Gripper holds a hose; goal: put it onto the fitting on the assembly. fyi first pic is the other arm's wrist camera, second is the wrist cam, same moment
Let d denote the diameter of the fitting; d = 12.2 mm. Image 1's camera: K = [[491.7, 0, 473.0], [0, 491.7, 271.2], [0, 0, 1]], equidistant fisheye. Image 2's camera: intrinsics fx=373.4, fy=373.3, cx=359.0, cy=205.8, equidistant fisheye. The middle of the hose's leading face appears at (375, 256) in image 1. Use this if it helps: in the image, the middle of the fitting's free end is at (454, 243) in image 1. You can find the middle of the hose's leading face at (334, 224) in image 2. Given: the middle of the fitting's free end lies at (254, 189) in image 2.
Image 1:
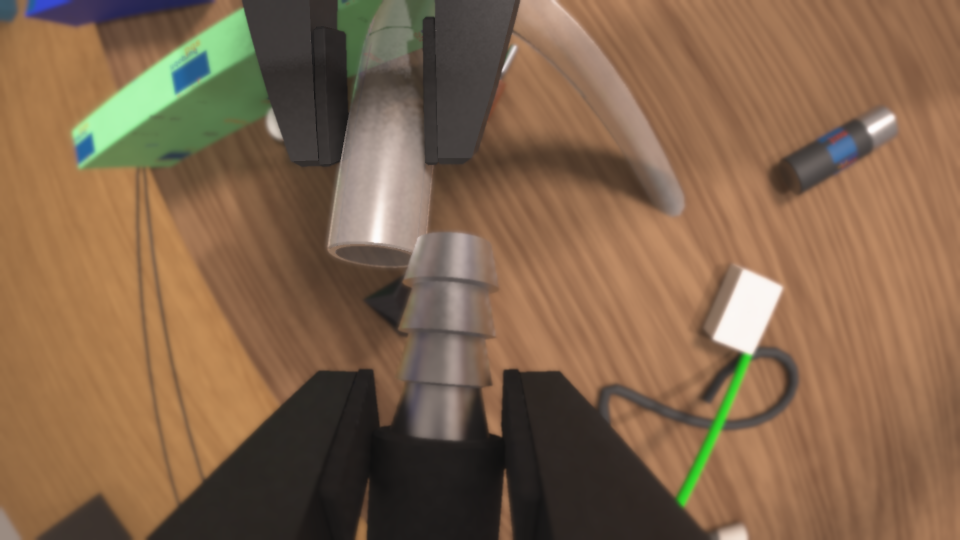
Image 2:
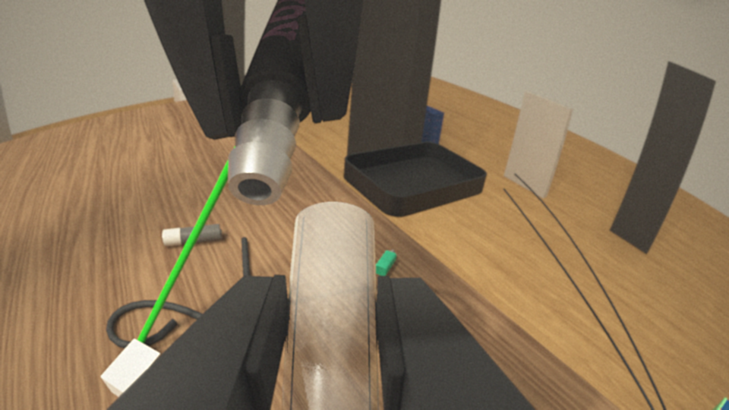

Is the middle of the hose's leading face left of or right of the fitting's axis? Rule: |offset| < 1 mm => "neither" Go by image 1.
left
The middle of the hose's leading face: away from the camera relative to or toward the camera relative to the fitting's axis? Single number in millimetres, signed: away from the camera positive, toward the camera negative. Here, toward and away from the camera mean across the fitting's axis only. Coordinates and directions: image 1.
13.4
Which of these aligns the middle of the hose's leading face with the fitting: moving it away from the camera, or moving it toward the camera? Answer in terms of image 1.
toward
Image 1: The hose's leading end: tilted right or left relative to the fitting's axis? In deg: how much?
1° right
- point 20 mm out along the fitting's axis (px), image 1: (466, 108)
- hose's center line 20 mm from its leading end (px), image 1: (390, 140)
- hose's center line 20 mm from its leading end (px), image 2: (331, 323)
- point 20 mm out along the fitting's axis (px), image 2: (235, 297)
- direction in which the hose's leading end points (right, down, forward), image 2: [-0.01, -0.82, 0.58]
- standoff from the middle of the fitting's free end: 0.2 mm
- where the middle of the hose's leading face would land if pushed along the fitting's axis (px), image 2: (334, 223)
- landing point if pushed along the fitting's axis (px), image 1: (375, 258)
